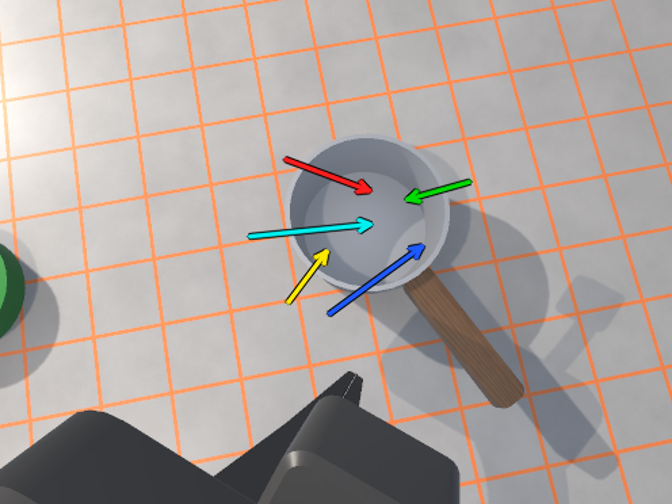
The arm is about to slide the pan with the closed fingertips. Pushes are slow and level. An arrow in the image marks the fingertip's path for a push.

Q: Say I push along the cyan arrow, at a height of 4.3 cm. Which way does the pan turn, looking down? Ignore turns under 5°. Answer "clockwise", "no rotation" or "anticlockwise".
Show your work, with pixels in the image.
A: The push goes from (249, 236) to (370, 224).
In the image, it goes mostly right.
The center of mass is at (372, 232). Projected to the push's height, it's at (374, 222).
The push's line passes through the center of mass.
Pushing right, through the center of mass, slides it with almost no turn.
Answer: no rotation
